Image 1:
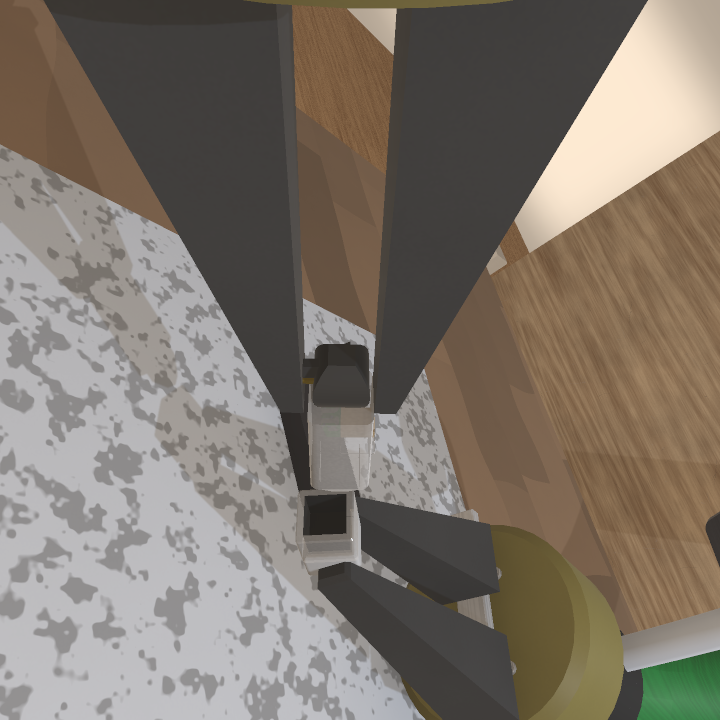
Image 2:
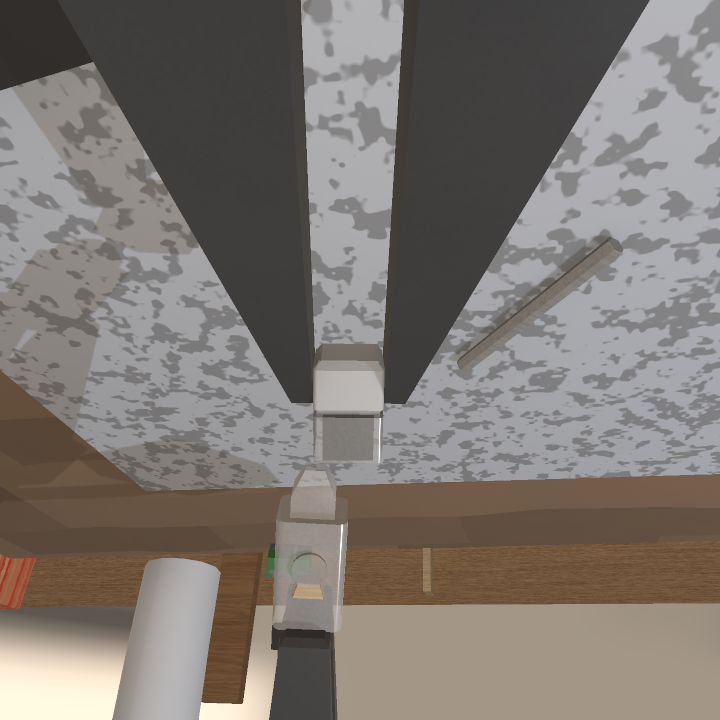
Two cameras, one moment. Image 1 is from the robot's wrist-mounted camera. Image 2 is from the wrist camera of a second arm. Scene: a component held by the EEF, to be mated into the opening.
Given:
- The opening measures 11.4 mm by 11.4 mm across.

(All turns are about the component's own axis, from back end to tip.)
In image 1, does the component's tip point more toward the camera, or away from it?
away
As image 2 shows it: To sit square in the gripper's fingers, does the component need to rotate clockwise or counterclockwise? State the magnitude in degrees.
0°
